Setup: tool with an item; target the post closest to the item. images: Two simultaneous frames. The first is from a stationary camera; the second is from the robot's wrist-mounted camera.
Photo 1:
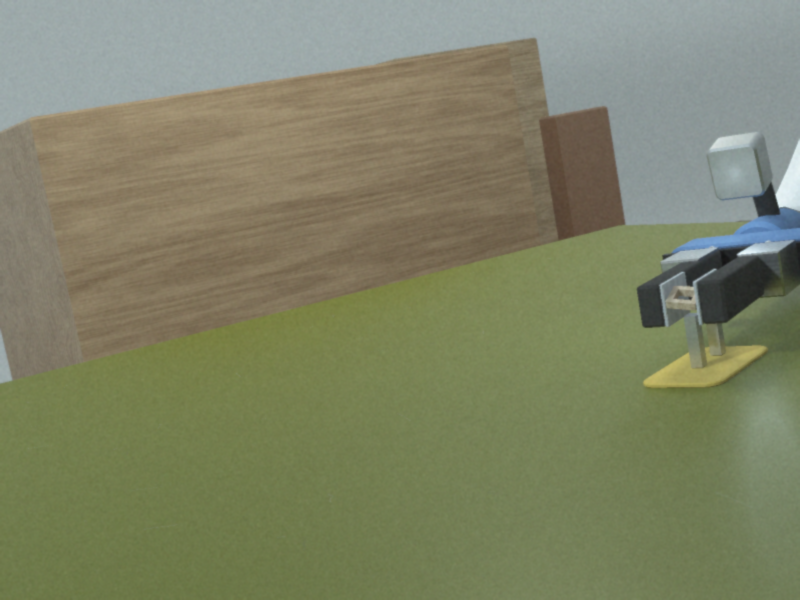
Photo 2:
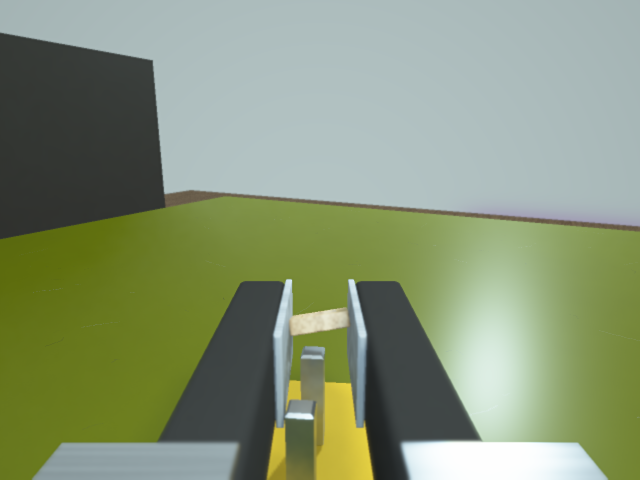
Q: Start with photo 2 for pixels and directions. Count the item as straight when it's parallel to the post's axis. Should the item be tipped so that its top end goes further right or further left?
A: right
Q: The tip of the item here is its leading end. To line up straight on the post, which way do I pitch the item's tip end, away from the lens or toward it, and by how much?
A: Away from the lens, 20°
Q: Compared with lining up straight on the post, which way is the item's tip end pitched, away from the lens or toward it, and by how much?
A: Toward the lens, 20°
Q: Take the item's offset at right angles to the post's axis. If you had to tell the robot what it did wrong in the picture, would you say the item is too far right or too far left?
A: I'd say it's too far right.
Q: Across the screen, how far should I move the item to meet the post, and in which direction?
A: 2.3 mm to the left
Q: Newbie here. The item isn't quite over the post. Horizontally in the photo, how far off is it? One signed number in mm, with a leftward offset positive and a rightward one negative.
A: -2.3 mm
